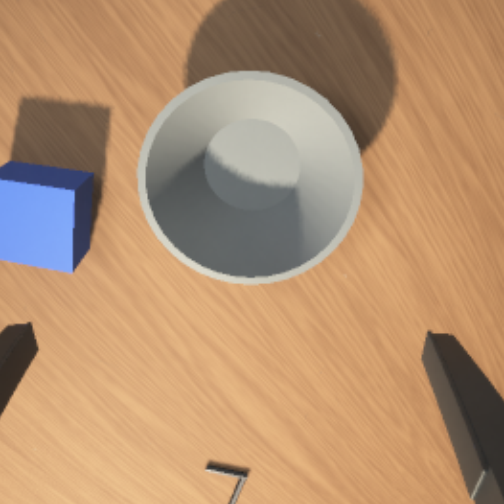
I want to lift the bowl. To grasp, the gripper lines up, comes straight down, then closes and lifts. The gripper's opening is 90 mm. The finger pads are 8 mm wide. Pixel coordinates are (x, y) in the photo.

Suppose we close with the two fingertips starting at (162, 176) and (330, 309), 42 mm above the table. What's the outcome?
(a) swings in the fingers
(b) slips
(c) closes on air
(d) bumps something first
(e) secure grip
c
